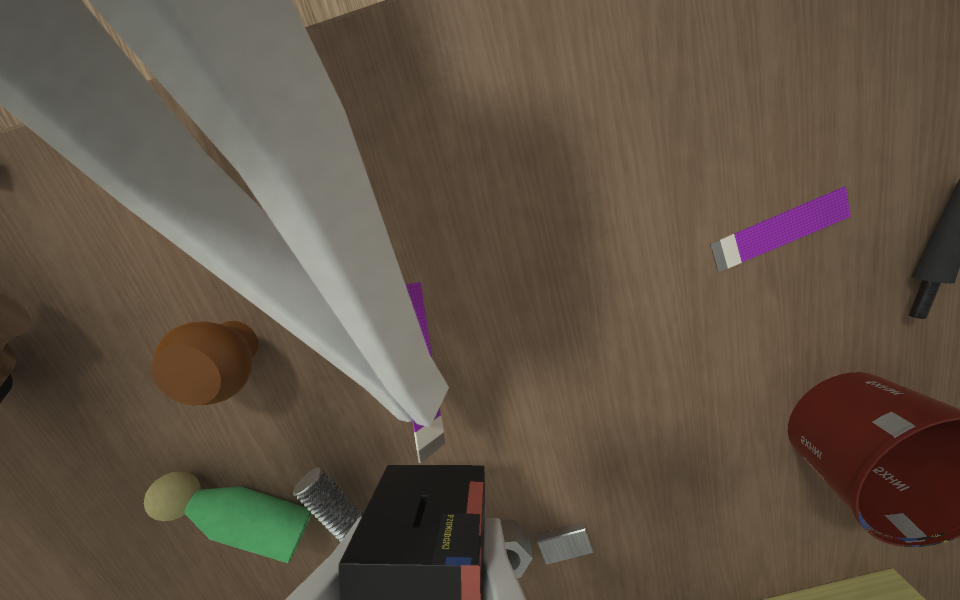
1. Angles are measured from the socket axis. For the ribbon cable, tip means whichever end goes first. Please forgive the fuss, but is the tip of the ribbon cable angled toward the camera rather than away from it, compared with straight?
Yes
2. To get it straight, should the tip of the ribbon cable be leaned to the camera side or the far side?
Lean it 4° to the far side.
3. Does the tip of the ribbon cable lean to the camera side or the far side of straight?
It leans to the camera side, by 4°.
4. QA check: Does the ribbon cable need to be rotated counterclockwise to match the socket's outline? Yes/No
Yes
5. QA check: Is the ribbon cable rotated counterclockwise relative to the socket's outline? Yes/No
No
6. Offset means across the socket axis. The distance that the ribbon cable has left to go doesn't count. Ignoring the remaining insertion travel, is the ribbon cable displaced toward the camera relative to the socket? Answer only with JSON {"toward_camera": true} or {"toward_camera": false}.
{"toward_camera": false}
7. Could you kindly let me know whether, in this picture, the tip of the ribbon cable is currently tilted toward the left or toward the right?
The tip is tilted toward the right.
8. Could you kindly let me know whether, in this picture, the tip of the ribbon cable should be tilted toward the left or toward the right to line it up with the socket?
The tip should be tilted toward the left.
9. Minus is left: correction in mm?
-4.6 mm
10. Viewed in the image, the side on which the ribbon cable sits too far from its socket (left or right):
Right
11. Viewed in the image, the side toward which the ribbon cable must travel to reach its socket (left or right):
Left
